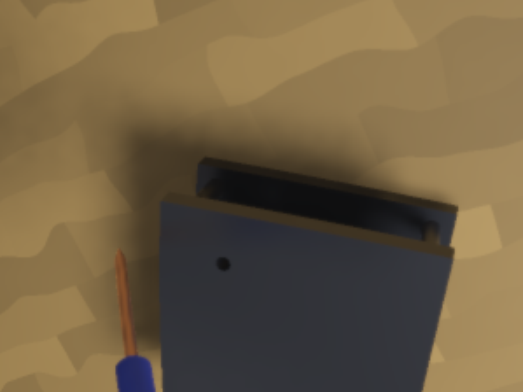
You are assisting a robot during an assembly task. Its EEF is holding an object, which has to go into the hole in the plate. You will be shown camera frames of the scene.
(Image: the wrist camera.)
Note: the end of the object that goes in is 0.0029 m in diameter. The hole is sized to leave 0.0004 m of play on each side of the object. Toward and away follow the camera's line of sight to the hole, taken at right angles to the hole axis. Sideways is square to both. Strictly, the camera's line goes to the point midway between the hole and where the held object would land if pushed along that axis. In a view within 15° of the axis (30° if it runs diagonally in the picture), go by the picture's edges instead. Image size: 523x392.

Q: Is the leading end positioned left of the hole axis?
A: Yes
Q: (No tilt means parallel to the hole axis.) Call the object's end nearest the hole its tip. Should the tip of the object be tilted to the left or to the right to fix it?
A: The tip should be tilted to the right.
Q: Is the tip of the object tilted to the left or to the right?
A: The tip is tilted to the left.
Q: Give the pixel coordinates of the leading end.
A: [119, 248]
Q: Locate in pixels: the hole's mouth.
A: [223, 263]
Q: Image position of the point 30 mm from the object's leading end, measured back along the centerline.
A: [129, 343]
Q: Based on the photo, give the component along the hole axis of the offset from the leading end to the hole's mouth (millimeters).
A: 2.3 mm
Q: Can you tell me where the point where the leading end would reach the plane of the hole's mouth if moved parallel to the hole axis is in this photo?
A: [123, 244]
